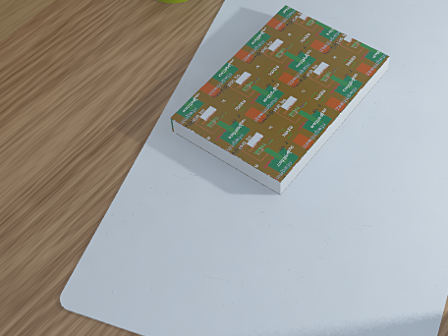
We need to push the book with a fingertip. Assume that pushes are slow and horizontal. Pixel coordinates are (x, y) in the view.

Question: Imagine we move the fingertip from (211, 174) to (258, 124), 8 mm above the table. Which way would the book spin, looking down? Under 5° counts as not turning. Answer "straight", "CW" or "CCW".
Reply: straight
